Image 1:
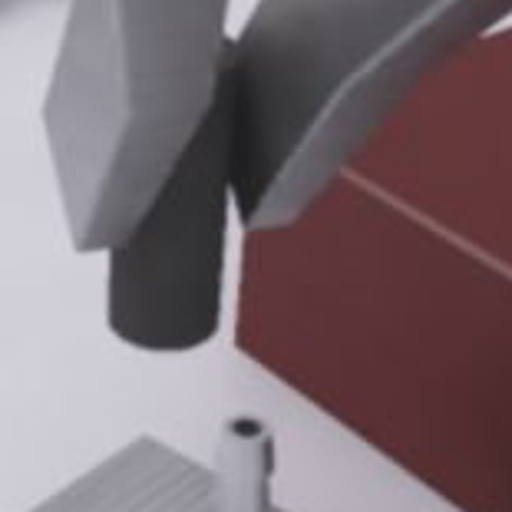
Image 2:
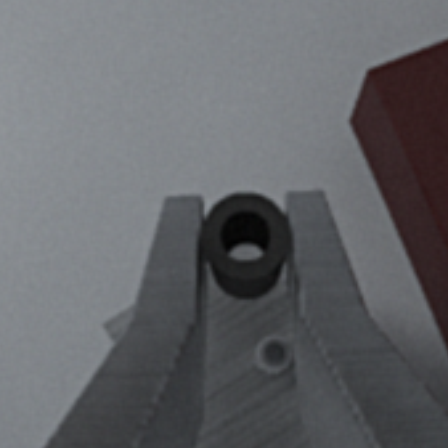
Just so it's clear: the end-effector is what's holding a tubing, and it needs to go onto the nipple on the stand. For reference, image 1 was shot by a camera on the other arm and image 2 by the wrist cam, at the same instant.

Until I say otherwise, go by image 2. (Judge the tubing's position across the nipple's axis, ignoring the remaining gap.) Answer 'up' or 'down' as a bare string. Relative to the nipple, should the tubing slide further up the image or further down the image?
down
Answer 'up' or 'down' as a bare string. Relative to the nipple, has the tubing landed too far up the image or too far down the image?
up
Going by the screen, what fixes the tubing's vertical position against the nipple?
Bring it lower
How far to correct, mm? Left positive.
-4 mm
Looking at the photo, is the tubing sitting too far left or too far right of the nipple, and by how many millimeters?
Too far left, 4 mm
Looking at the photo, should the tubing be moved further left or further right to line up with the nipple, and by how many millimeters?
Further right, 4 mm
